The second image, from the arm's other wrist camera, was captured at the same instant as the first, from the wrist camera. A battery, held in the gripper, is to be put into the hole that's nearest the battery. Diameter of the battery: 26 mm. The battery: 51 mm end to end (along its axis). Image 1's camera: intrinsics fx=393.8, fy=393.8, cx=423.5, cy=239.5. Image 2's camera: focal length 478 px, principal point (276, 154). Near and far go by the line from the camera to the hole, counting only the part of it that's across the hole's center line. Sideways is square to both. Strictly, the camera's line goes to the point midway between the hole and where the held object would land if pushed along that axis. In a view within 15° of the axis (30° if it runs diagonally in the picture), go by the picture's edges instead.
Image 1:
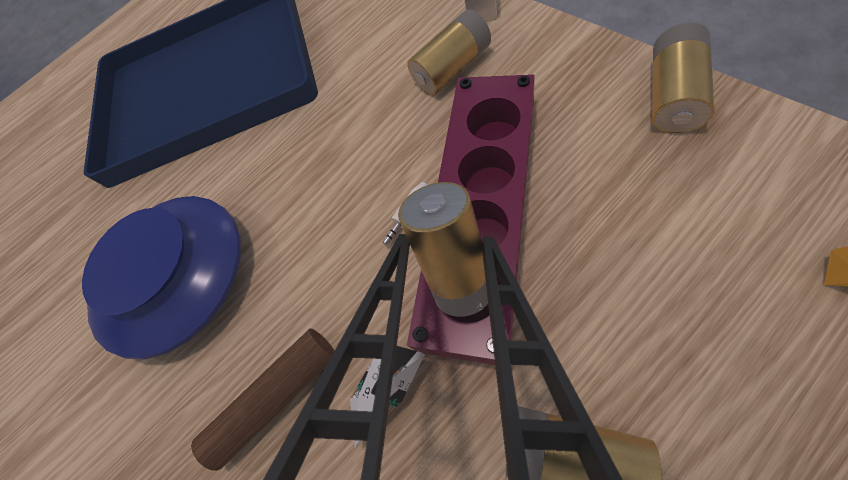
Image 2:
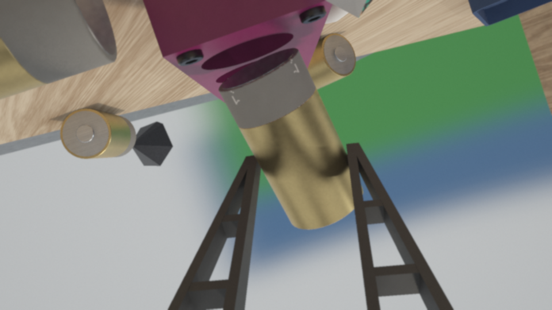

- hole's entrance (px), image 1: (468, 290)
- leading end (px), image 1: (463, 291)
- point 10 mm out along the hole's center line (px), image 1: (465, 284)
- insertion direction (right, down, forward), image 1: [0.23, 0.40, 0.89]
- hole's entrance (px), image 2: (247, 52)
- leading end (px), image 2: (257, 68)
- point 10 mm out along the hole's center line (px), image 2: (258, 84)
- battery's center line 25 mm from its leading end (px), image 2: (293, 140)
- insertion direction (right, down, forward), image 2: [-0.33, -0.94, -0.02]
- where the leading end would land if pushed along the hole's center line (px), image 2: (250, 49)
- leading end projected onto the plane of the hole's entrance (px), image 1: (465, 295)

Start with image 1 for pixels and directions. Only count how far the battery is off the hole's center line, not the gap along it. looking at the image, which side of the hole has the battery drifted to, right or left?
left

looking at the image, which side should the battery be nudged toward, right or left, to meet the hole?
right

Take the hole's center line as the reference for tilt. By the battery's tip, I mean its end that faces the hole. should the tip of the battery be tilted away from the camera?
yes

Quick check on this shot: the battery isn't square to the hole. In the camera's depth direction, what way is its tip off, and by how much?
Toward the camera, 21°

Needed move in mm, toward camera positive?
-1 mm
